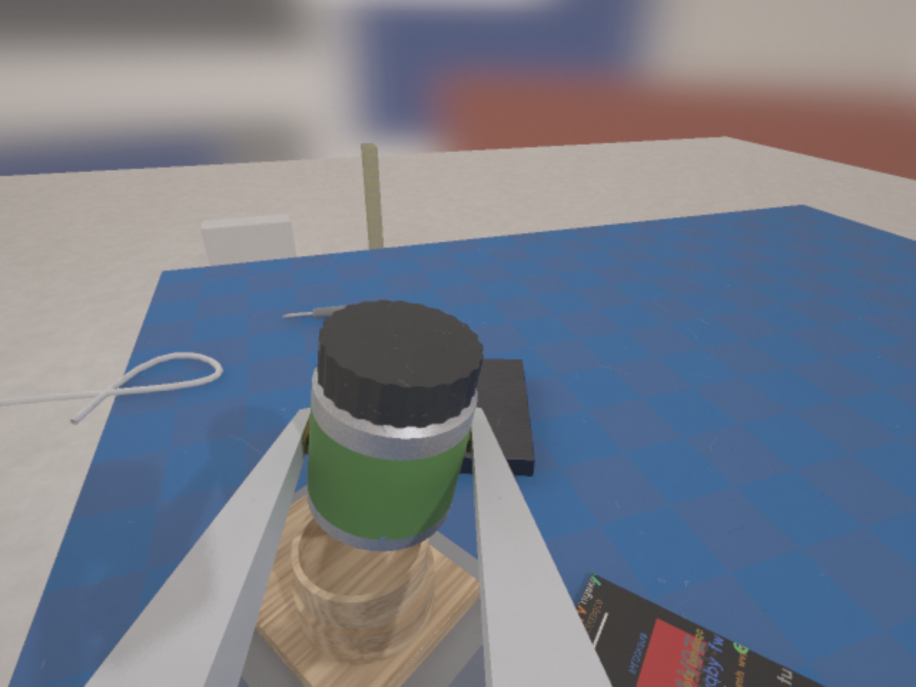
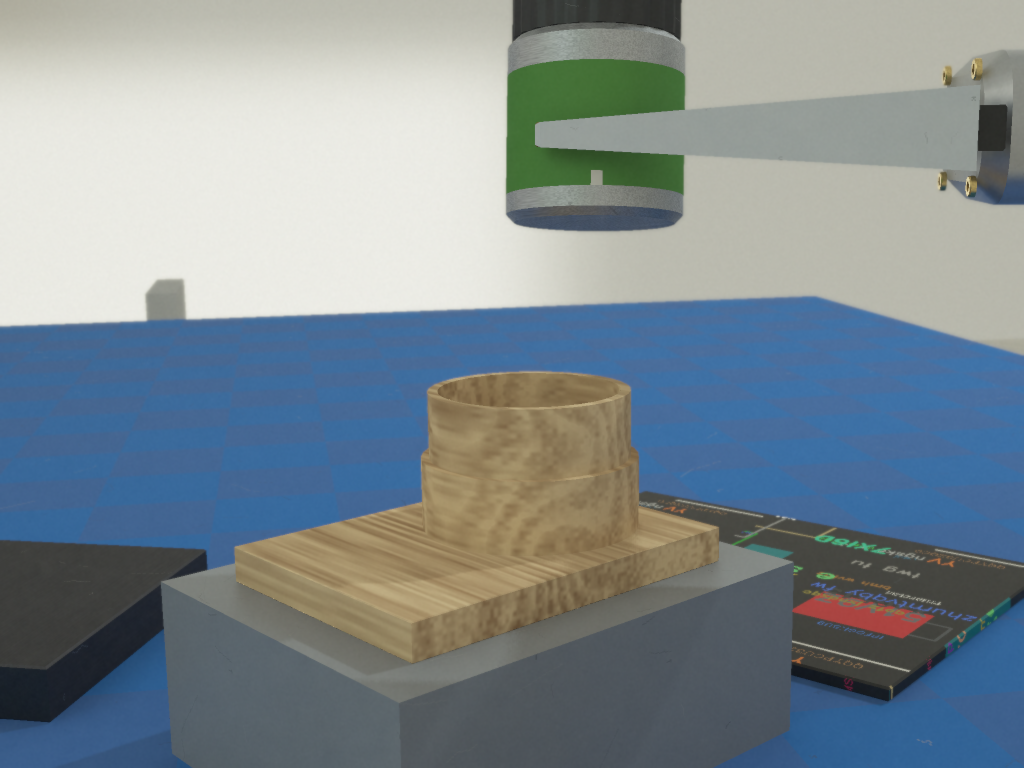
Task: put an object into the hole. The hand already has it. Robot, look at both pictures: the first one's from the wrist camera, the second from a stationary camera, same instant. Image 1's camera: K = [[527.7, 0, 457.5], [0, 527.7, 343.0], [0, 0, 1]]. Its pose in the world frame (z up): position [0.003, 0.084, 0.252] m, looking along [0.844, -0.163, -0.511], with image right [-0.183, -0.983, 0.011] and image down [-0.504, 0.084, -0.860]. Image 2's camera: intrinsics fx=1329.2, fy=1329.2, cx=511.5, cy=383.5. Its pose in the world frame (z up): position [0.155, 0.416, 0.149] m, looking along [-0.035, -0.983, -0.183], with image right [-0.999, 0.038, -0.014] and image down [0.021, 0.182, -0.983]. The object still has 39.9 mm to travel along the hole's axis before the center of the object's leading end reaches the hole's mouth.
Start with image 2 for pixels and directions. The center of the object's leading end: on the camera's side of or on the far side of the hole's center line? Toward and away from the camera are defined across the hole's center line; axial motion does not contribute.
Far side

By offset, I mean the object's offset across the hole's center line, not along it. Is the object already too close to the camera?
No

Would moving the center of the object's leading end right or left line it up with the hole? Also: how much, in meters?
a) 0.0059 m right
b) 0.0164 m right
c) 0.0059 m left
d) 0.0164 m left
d

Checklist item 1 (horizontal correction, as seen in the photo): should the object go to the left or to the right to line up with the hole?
Left

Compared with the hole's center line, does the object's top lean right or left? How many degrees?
1° right

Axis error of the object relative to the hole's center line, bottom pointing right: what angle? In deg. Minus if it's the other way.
-1

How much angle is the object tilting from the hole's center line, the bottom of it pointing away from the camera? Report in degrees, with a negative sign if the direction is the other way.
-10
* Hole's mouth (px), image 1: (360, 539)
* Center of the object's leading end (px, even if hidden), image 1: (380, 494)
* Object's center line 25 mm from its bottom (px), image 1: (389, 433)
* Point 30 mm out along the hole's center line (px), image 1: (353, 481)
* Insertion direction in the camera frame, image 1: [-0.01, 0.86, 0.51]
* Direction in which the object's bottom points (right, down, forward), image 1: [-0.18, 0.85, 0.50]
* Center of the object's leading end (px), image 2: (593, 223)
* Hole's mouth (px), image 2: (528, 389)
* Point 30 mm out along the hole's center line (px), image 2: (527, 268)
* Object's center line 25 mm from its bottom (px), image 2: (595, 123)
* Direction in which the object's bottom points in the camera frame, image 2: [-0.01, 1.00, 0.02]
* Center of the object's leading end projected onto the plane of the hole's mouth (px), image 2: (594, 381)
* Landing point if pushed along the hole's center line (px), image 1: (387, 576)
